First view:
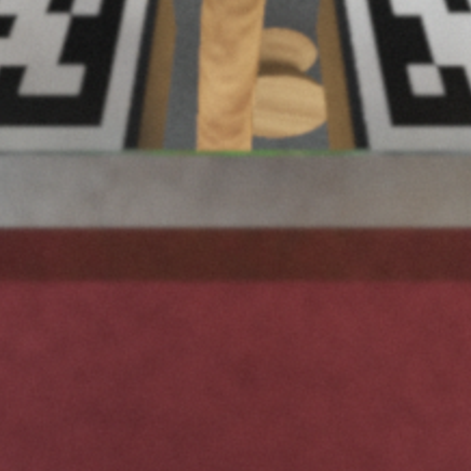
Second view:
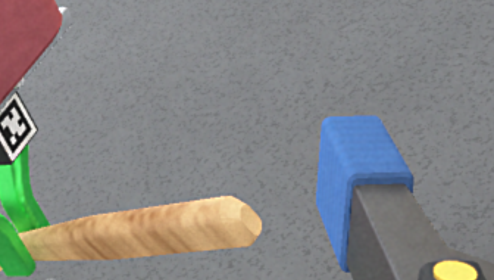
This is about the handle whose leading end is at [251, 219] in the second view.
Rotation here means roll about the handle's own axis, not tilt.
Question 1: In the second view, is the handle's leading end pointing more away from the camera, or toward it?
Toward
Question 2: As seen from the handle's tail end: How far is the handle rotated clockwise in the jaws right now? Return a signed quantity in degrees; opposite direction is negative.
+10.6
